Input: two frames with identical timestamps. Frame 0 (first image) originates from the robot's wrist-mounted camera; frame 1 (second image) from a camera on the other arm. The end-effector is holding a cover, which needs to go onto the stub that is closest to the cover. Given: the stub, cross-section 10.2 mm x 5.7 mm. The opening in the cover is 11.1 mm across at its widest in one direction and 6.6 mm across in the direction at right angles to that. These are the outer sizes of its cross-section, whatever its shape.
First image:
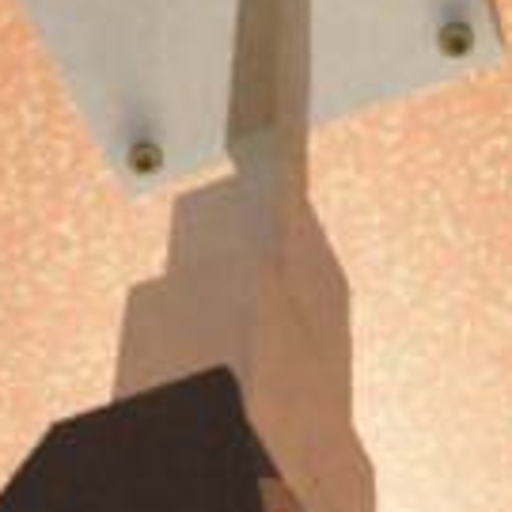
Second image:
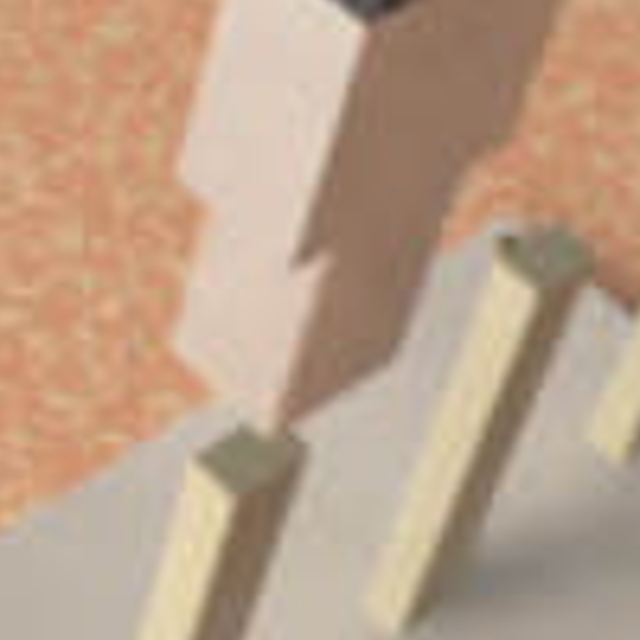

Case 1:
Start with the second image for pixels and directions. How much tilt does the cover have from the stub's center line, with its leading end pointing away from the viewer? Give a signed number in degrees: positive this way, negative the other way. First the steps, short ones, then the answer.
If it were straight, the cover would be seen about 44° from end-on
It's seen about 44° from end-on
Its rear end leans 44 - 44 = 0°
Answer: 0
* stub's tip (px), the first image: (267, 175)
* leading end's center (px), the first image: (263, 244)
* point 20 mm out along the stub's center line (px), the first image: (262, 277)
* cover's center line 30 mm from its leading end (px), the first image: (254, 424)
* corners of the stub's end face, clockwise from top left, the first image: (222, 144), (272, 125), (310, 204), (261, 222)
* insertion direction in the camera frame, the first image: [0.00, -0.68, 0.74]
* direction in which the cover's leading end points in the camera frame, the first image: [0.00, -0.68, 0.74]
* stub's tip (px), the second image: (252, 453)
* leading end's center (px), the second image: (285, 351)
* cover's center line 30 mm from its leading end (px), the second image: (365, 101)
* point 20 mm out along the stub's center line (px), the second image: (300, 304)
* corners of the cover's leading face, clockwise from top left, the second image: (165, 346), (300, 266), (402, 357), (268, 446)
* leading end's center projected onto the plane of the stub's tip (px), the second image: (252, 453)
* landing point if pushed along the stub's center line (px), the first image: (267, 175)
